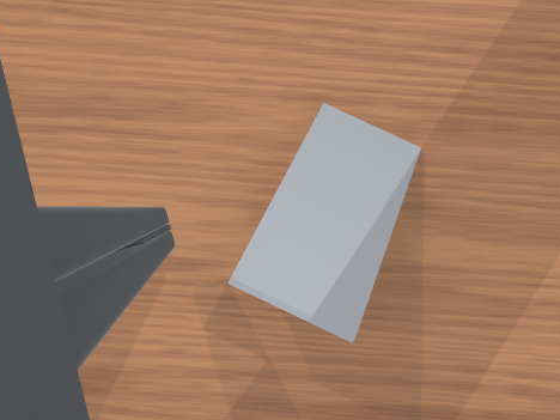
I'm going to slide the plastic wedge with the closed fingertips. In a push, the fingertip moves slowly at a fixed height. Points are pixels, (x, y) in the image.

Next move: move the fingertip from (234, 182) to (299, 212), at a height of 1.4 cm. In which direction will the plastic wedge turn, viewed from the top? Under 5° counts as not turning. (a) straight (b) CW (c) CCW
a
